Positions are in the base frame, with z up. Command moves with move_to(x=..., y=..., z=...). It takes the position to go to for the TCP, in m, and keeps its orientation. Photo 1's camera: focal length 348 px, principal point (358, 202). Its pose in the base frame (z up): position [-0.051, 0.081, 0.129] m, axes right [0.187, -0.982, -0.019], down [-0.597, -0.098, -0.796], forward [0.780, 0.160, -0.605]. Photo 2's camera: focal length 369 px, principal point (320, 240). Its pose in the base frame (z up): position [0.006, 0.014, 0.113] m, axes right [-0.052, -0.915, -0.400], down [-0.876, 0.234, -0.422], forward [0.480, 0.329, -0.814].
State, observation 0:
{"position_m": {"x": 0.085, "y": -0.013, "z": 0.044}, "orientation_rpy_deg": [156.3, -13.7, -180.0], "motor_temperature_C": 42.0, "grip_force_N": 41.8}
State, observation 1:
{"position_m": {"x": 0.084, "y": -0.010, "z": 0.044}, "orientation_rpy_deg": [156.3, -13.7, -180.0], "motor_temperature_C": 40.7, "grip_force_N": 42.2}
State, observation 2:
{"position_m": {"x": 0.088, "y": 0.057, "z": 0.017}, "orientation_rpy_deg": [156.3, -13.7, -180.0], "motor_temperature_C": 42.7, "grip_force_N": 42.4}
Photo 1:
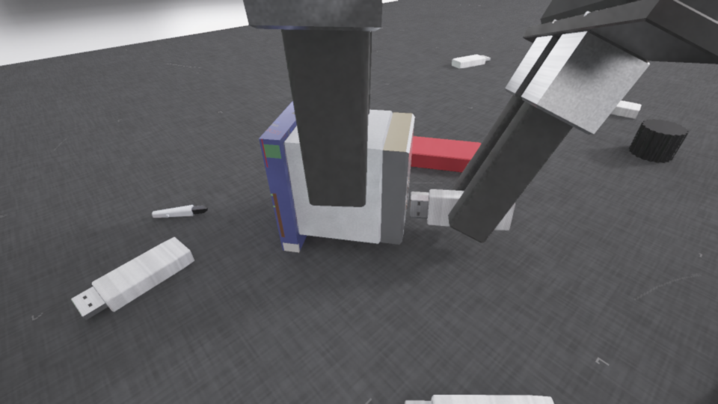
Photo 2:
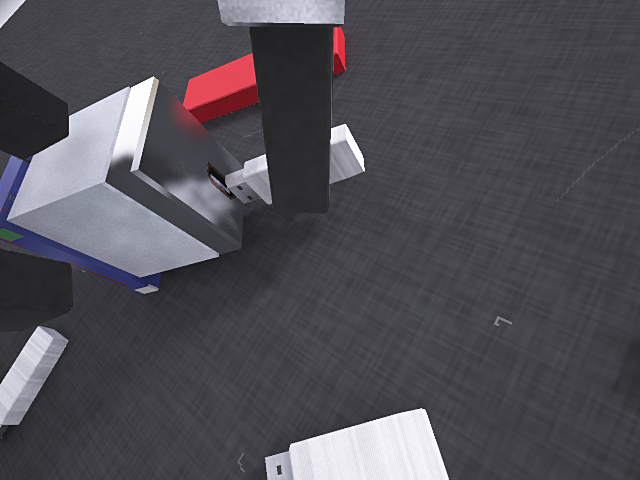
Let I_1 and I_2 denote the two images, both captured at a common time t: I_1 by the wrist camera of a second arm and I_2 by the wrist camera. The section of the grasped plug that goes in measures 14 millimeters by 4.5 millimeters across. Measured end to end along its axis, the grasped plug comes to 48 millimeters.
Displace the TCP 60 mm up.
move_to(x=0.088, y=0.057, z=0.077)
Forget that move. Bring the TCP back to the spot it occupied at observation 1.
move_to(x=0.084, y=-0.010, z=0.044)
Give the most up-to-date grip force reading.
42.4 N
